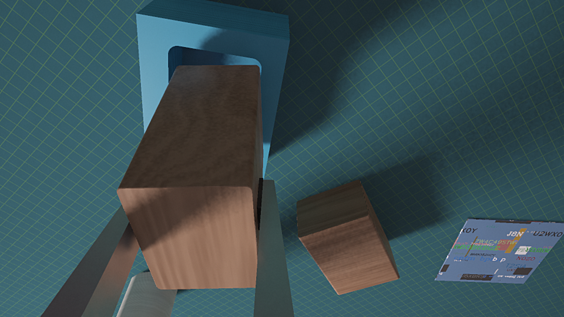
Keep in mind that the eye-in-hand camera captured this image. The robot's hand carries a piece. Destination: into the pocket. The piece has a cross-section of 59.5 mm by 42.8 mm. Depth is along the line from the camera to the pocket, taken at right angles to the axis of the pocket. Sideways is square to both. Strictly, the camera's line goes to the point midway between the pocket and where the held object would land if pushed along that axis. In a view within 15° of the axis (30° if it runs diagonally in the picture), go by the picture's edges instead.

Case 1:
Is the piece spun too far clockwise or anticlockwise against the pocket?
anticlockwise
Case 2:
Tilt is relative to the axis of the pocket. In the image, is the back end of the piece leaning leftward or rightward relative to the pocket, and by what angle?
Rightward, 2°
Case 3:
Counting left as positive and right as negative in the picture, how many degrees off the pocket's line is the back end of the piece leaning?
-2°
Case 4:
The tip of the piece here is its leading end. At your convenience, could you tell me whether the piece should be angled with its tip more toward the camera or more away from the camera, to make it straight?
Away
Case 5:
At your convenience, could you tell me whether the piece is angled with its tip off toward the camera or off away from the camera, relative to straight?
Toward
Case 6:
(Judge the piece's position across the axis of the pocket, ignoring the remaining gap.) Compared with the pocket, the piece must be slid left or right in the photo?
Left
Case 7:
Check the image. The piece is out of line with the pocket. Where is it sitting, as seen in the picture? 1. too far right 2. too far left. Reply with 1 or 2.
1
